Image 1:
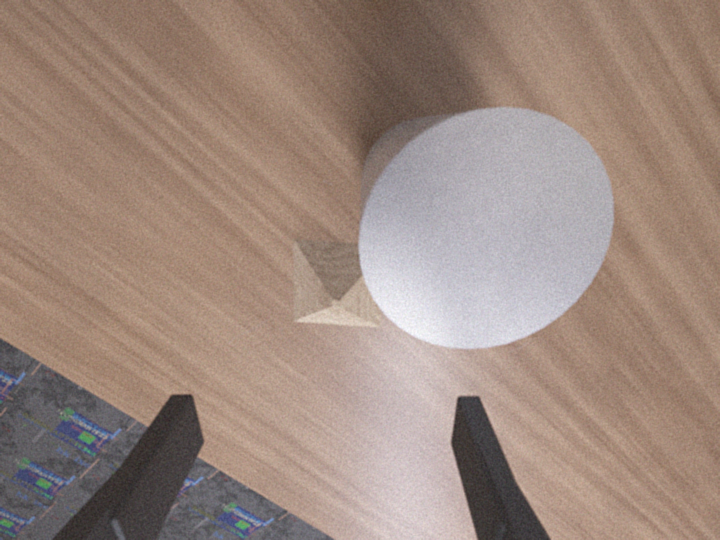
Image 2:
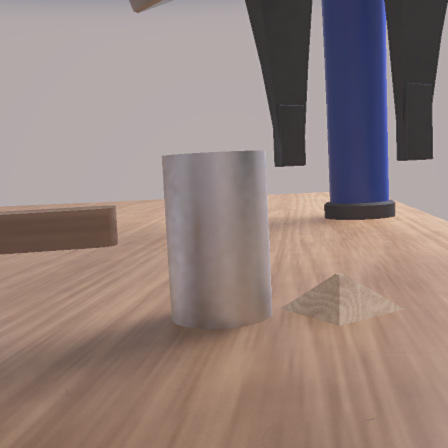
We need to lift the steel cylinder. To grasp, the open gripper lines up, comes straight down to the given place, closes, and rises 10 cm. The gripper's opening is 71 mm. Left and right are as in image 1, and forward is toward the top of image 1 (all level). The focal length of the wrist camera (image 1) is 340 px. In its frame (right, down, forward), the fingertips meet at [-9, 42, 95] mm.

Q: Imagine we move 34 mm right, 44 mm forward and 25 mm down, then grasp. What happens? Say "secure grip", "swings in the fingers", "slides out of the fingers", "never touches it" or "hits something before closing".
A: secure grip

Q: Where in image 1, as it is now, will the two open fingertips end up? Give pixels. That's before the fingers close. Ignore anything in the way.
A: [323, 241] and [564, 242]
